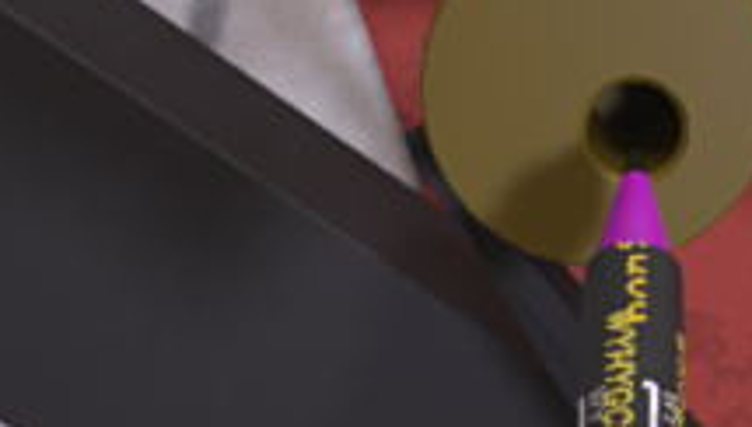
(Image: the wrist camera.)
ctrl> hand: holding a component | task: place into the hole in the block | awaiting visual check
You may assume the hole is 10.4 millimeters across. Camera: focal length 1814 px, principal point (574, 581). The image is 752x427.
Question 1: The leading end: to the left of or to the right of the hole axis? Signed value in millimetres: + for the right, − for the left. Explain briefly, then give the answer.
Leading end at (635, 151), hole at (634, 131)
Gap along the axis ≈ 7.4 mm
Pushed straight in, it lands at (635, 133)
Its miss has a component of 0.9 px to the right
Scale that way ≈ 9.29 px/mm
Offset = 0.9 / 9.29 = 0.1 mm
Answer: 0.1
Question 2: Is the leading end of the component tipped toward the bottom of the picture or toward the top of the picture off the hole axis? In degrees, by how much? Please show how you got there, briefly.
Leading end at (635, 151)
30 mm back along its center line: (631, 385)
If it were straight, that would be at (638, 243)
The difference has a component of 158.5 px toward the bottom of the picture
At about 10.23 px/mm, that's 158.5 / 10.23 = 15.5 mm
Its rear end leans asin(15.5 / 30) = 31° that way, so its leading end points toward the top of the picture
Answer: Up, 31°
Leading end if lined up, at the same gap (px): (634, 150)
